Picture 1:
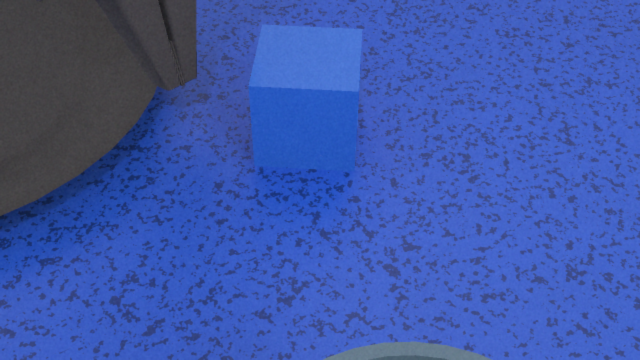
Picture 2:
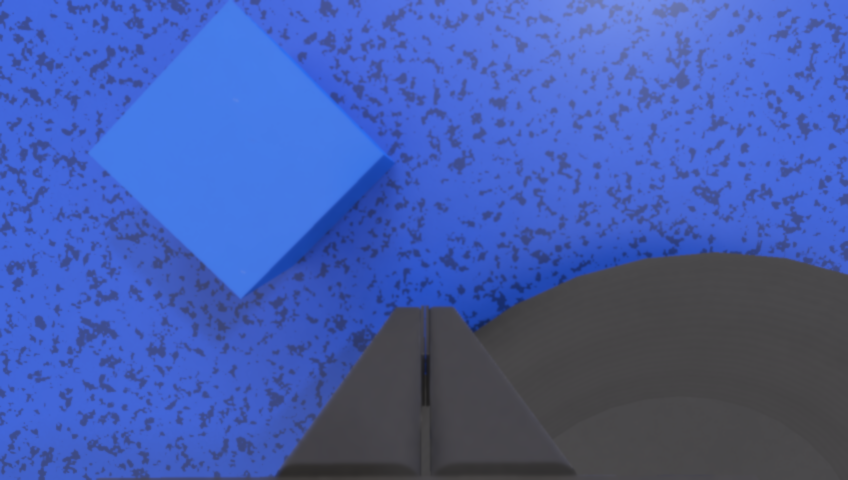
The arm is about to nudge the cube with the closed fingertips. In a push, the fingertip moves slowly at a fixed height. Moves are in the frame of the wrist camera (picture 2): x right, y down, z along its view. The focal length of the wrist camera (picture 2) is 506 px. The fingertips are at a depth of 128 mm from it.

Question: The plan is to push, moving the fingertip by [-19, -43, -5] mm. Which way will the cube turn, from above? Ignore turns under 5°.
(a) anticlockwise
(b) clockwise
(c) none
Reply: a

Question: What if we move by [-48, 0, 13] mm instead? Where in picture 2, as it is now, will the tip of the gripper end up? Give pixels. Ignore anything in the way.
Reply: [254, 321]

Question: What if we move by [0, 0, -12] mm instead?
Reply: [425, 338]

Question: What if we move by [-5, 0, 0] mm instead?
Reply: [406, 329]
